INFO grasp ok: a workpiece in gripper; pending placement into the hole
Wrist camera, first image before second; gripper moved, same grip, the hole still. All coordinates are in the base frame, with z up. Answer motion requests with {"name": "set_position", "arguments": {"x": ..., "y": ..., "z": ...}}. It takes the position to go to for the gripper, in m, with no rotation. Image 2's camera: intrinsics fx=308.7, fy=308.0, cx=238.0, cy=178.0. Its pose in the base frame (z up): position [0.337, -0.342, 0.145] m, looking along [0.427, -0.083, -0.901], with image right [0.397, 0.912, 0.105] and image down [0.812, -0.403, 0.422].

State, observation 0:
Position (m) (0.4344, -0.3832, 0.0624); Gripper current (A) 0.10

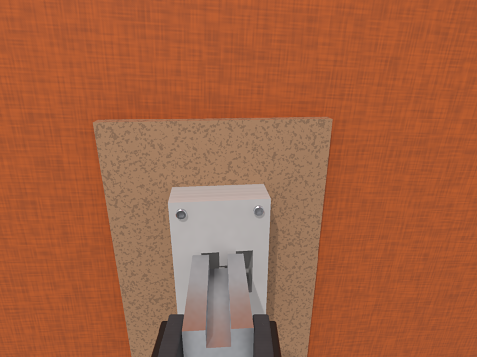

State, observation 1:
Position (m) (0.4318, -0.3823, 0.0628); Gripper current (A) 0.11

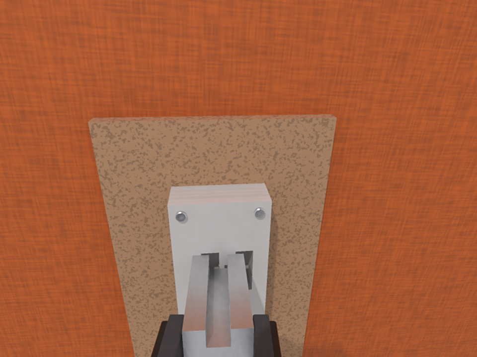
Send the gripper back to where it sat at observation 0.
{"name": "set_position", "arguments": {"x": 0.4344, "y": -0.3832, "z": 0.0624}}
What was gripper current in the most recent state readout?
0.11 A
